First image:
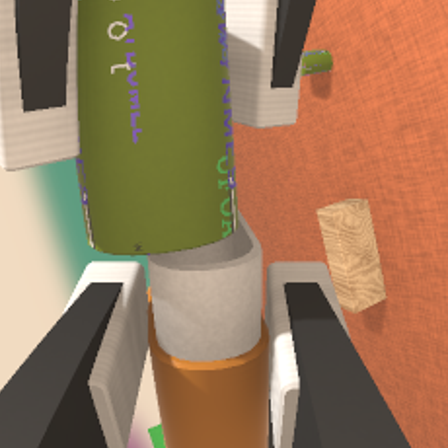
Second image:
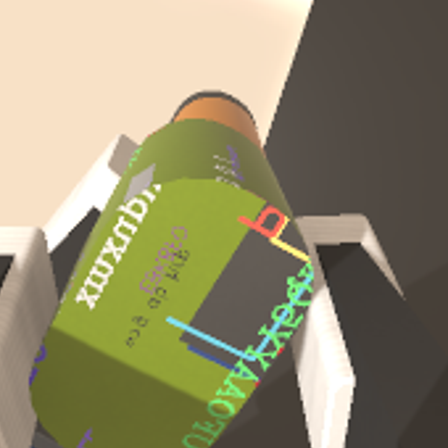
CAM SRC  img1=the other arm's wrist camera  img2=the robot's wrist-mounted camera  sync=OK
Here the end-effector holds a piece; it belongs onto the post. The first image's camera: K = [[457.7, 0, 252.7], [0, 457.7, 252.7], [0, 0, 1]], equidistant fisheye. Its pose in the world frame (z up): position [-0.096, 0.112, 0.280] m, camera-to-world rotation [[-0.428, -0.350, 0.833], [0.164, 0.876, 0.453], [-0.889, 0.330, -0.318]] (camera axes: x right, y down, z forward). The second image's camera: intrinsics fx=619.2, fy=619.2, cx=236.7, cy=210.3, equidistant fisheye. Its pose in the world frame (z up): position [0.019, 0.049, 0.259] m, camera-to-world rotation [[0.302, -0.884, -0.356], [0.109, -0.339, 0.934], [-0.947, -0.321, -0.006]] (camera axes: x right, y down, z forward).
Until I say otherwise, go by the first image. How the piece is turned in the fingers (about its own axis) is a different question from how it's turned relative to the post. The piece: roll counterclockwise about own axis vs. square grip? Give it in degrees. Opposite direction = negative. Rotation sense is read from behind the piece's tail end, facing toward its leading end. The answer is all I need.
-31.9
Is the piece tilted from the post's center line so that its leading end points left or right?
right
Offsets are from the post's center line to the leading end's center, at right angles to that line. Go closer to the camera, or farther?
Closer.
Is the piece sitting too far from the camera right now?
Yes
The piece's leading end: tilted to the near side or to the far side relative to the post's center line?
near side
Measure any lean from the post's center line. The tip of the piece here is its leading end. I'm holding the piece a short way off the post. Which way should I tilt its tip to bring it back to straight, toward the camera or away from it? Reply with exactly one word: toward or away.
away
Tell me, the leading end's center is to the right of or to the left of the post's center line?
left
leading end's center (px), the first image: (162, 217)
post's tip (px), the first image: (198, 229)
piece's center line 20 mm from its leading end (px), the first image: (151, 100)
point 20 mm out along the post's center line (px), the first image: (193, 109)
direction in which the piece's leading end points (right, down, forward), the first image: [0.06, 0.94, 0.33]
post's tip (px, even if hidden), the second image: (195, 261)
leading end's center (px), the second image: (173, 235)
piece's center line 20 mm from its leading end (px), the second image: (167, 289)
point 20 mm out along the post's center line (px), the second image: (195, 328)
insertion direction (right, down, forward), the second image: [-0.06, -0.39, 0.92]
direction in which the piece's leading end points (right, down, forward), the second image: [-0.06, -0.32, 0.95]
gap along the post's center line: 1.6 mm
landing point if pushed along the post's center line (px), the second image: (173, 231)
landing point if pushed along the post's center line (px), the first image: (163, 226)
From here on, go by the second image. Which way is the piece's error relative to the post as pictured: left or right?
Left
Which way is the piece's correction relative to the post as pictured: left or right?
Right
